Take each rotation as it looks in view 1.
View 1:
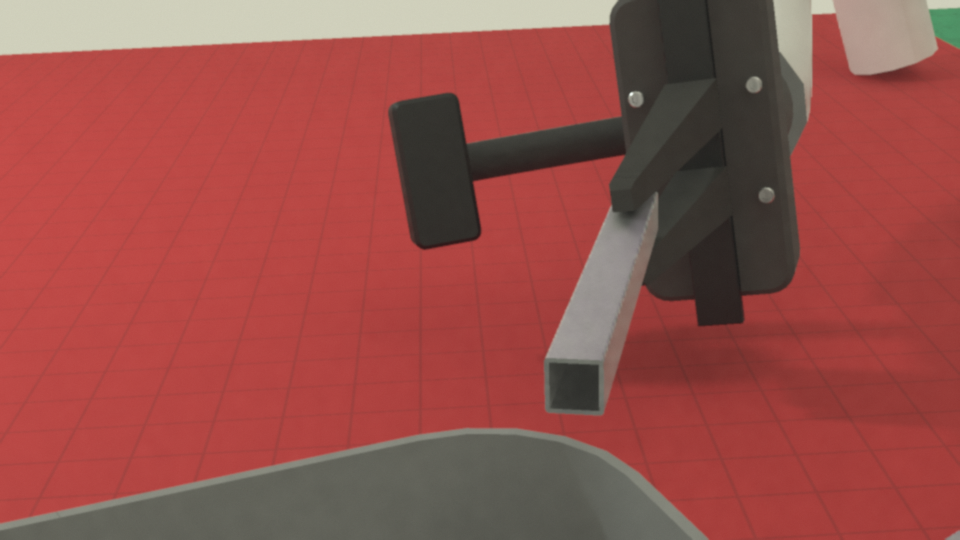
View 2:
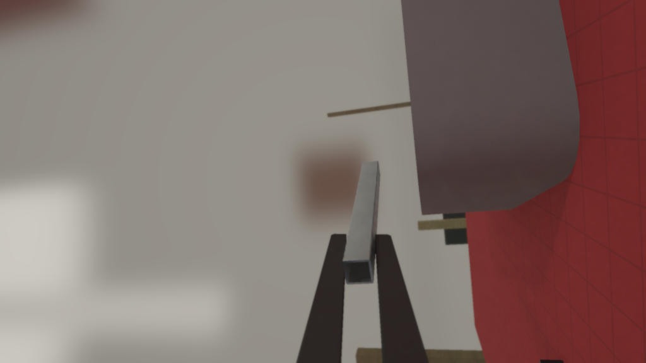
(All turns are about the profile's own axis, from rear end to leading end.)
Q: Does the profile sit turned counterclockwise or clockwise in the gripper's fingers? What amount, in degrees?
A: Clockwise, 8 degrees

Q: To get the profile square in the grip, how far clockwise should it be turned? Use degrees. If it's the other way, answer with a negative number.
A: -8
